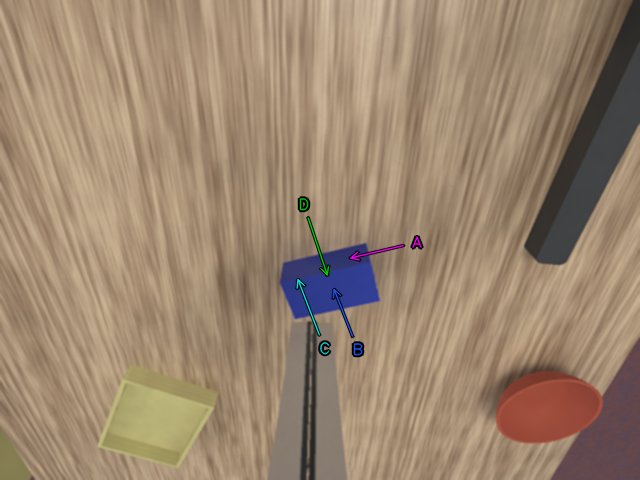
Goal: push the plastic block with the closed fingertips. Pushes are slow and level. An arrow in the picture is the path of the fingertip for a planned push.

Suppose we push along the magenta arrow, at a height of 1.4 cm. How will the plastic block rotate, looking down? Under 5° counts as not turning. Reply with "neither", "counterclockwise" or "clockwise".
counterclockwise
